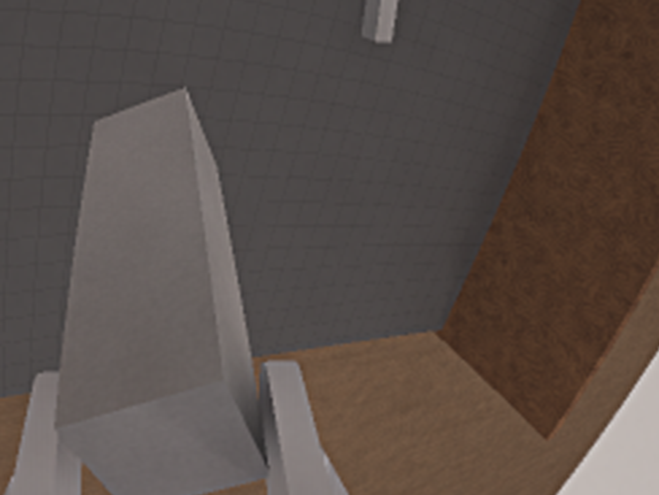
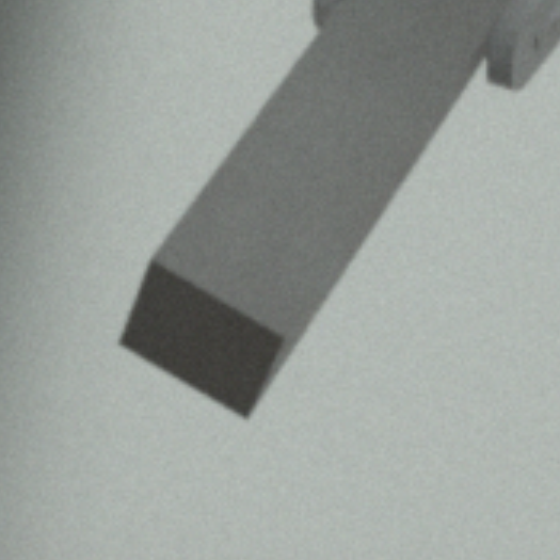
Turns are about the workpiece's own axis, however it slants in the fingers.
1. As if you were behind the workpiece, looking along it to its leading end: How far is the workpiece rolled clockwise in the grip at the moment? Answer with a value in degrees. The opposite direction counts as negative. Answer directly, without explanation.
-19
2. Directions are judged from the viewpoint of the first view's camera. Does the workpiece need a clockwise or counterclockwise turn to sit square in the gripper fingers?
Clockwise
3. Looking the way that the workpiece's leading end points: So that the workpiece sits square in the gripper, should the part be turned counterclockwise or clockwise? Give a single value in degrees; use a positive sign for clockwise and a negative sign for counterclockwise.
19
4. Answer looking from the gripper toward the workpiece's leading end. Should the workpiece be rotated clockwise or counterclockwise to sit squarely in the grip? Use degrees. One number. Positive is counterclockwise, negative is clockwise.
-19
